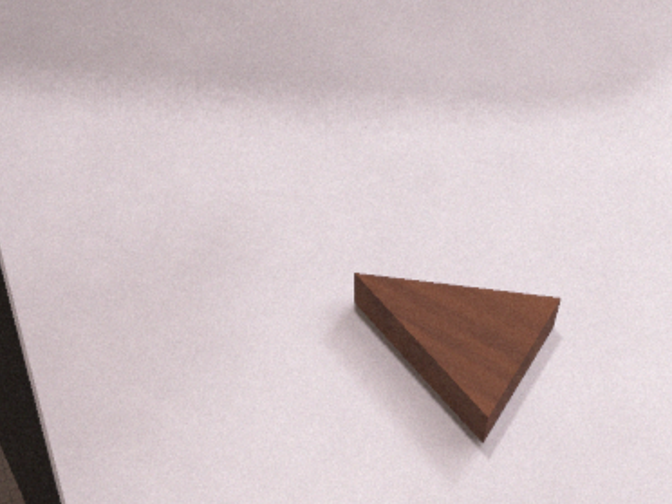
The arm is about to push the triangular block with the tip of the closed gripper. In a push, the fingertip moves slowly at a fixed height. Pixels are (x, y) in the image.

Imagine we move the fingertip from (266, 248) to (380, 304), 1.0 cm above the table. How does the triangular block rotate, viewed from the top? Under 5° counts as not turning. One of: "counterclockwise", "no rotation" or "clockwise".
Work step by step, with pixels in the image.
In the image, it goes mostly right.
The center of mass is at (465, 342).
The push's line passes through the center of mass.
Pushing right, through the center of mass, slides it with almost no turn.
Answer: no rotation
